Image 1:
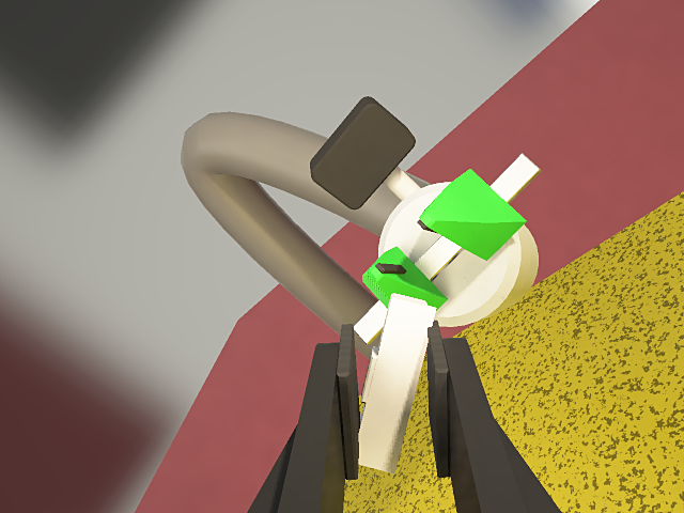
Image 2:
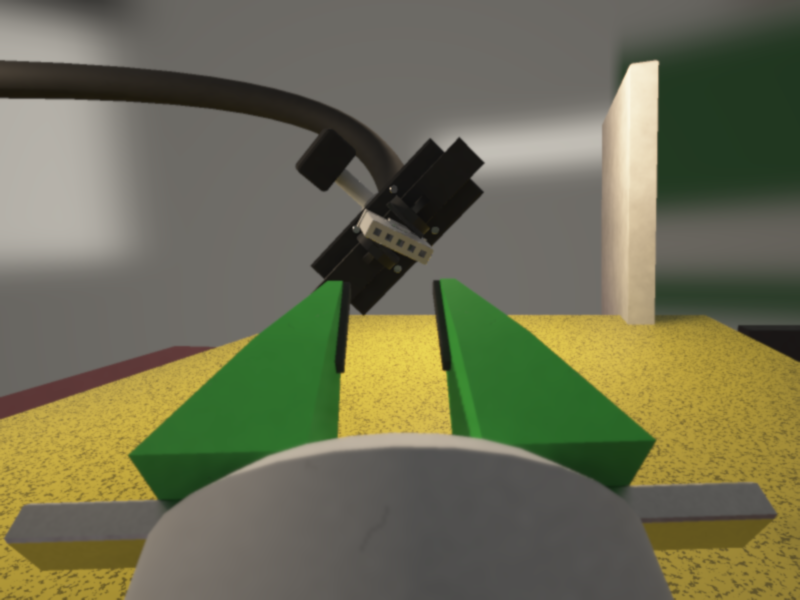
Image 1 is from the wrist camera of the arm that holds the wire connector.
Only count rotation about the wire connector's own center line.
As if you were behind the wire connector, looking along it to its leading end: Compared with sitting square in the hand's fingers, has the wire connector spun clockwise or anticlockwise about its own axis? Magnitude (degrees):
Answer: 16.7° clockwise

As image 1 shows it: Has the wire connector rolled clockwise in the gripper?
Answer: yes
